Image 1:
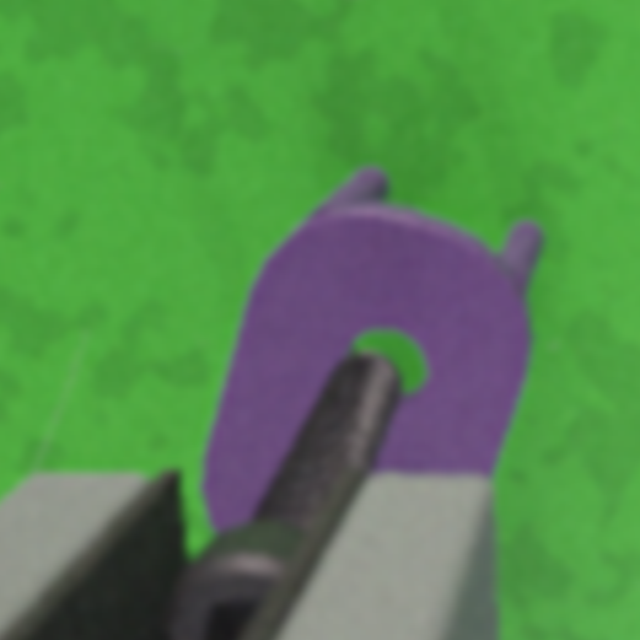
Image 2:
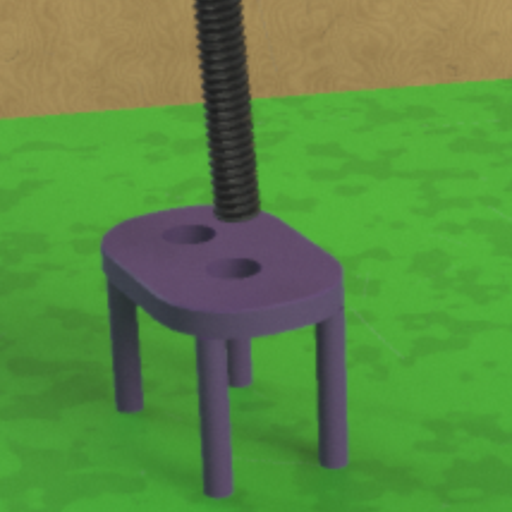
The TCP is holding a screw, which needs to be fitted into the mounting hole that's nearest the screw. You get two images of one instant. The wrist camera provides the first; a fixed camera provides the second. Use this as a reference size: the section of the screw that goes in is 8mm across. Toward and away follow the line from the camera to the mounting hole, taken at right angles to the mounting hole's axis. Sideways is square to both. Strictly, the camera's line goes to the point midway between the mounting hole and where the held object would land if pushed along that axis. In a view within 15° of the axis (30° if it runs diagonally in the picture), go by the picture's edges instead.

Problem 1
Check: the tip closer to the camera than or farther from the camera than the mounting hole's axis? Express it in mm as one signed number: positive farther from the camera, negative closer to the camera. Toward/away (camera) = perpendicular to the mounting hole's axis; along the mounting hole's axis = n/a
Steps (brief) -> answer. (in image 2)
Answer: Image 2: tip at [237, 214], mounting hole at [233, 268]
Image 1: tip at [367, 383], mounting hole at [385, 369]
Let g be the gap along the axis, d the offset away from image 2's camera, and s the offset to the right in image 2
s ≈ 1.1 mm
In image 2 it looks 8.6 mm out along the axis: 0.93 g + 0.37 d = 8.6
In image 1 it looks 2.3 mm out along the axis: 0.34 g + 0.92 d - 0.19 s = 2.3
Solving: g = 9.6 mm, d = -0.8 mm
Answer: -0.8
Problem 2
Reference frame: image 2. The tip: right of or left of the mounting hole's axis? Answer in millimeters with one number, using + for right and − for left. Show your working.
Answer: Tip at [237, 214], mounting hole at [233, 268]
Gap along the axis ≈ 9.6 mm
Pushed straight in, it lands at [240, 270]
Its miss has a component of 6.5 px right
Scale that way ≈ 6.11 px/mm
Offset = 6.5 / 6.11 = 1.1 mm
Answer: 1.1
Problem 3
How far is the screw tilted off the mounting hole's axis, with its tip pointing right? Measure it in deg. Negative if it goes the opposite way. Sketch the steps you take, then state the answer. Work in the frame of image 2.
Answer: Tip at [237, 214]
30 mm back along its center line: [220, 31]
If it were straight, that would be at [229, 31]
The difference has a component of 8.8 px left
At about 6.44 px/mm, that's 8.8 / 6.44 = 1.4 mm
Its tail end leans asin(1.4 / 30) = 3° that way, so its tip points right
Answer: 3
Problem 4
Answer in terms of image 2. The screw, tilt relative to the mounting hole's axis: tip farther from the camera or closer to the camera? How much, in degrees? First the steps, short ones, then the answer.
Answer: If it were straight, the screw would be seen about 69° from end-on
It's seen about 70° from end-on
Its tail end leans 70 - 69 = 1° farther from the camera, so its tip points closer to the camera
Answer: 1° closer
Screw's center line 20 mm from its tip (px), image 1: [333, 455]
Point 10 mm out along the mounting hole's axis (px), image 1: [368, 396]
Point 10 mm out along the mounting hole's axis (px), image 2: [230, 210]
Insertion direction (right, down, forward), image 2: [0.02, 0.87, 0.50]
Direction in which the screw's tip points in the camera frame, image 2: [0.07, 0.87, 0.49]
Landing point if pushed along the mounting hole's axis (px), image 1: [383, 357]
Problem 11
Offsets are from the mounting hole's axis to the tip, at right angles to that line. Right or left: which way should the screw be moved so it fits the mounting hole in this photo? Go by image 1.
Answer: right
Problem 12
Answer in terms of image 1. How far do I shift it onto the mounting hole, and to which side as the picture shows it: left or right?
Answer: 0.9 mm to the right
